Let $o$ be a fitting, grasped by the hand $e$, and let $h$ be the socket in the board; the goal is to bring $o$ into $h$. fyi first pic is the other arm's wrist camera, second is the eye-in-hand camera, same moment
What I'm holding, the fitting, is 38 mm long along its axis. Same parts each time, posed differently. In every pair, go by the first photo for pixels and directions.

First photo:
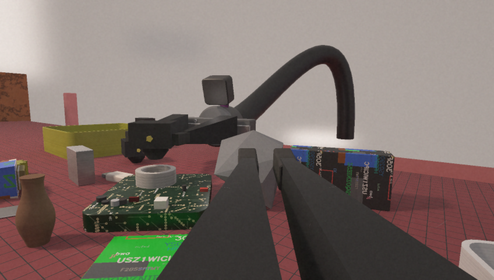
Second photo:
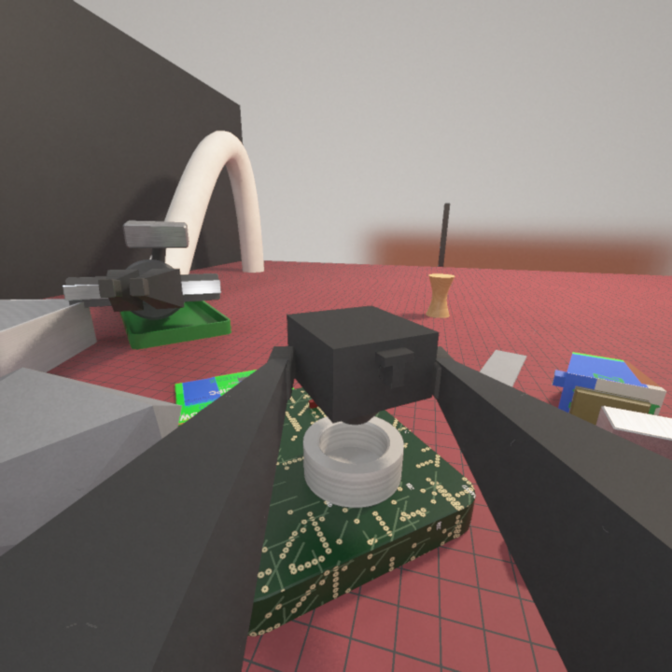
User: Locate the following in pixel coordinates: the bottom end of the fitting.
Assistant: (155, 158)

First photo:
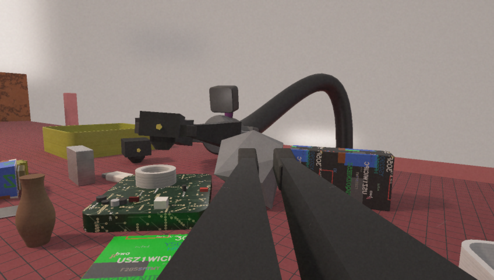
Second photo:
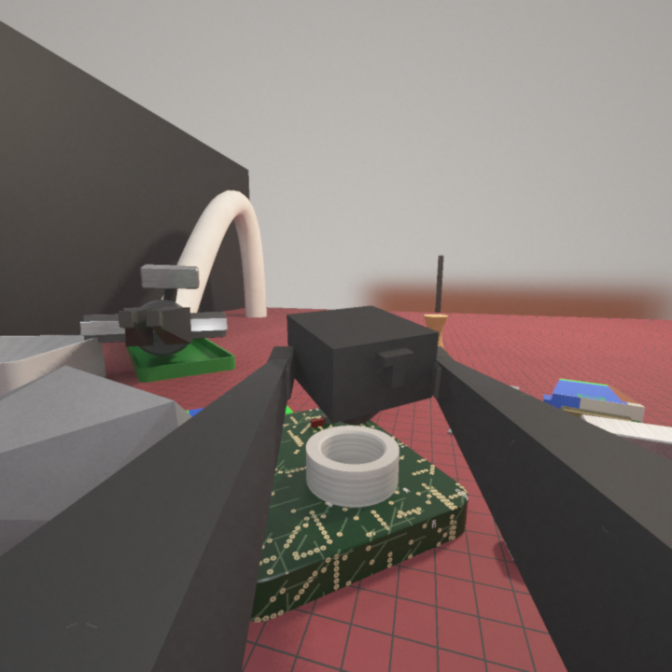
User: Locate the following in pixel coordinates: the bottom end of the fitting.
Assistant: (162, 149)

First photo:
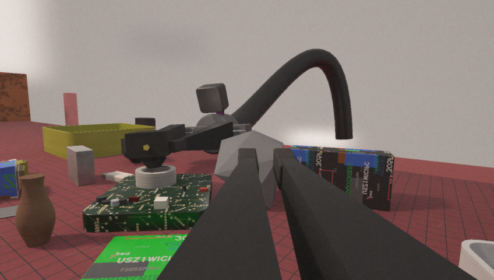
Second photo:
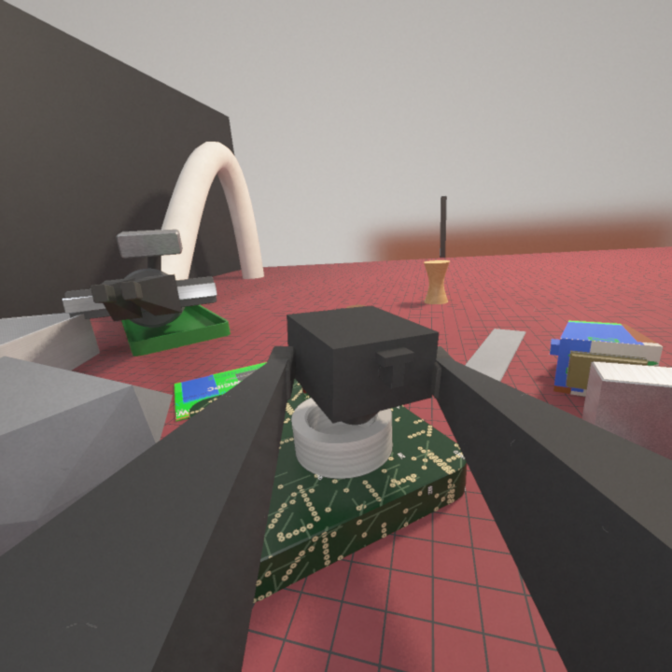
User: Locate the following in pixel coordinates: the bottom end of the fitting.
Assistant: (154, 167)

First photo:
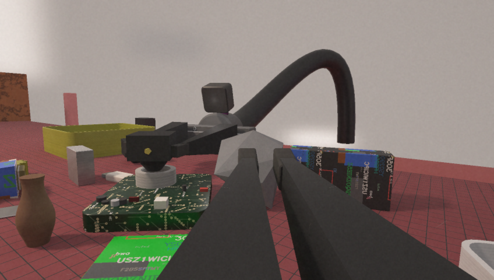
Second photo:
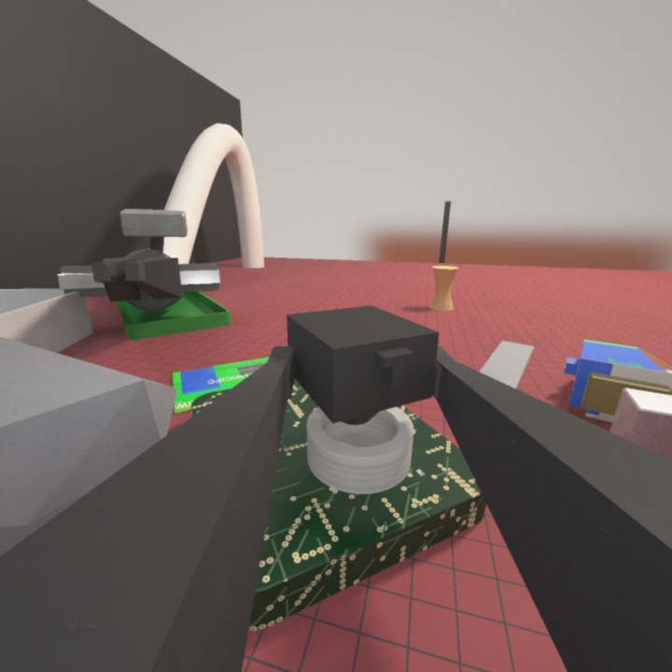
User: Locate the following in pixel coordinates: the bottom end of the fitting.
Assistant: (154, 170)
